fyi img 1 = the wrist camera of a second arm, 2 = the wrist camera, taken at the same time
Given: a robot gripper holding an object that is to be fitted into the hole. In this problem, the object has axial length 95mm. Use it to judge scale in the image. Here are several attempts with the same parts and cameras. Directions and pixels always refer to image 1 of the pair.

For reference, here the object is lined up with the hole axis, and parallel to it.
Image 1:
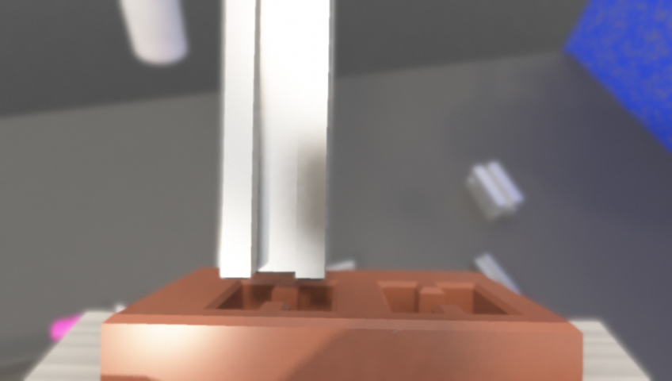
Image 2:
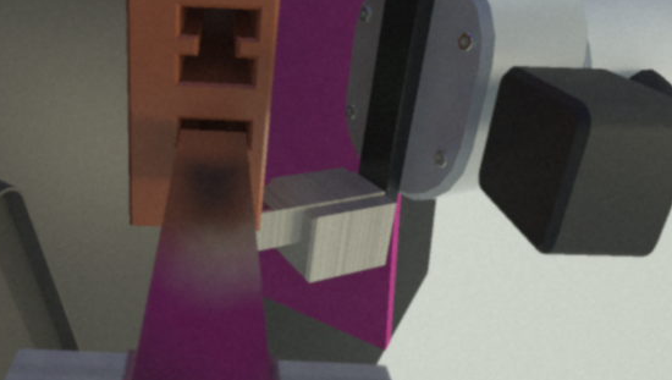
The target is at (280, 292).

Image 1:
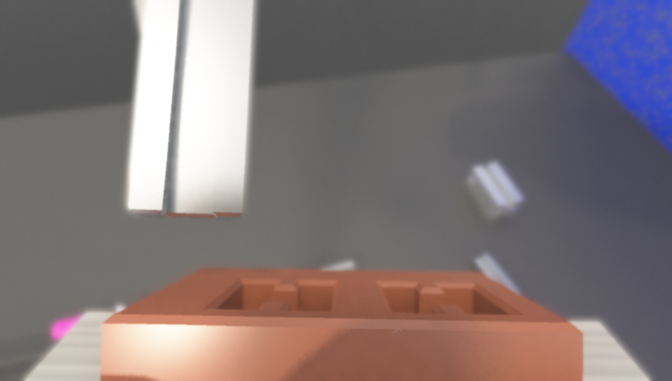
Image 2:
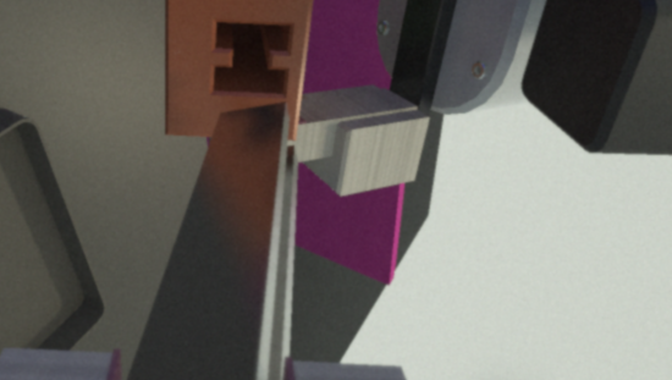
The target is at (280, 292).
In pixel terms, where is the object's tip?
(192, 217)
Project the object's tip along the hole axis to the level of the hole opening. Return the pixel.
(190, 295)
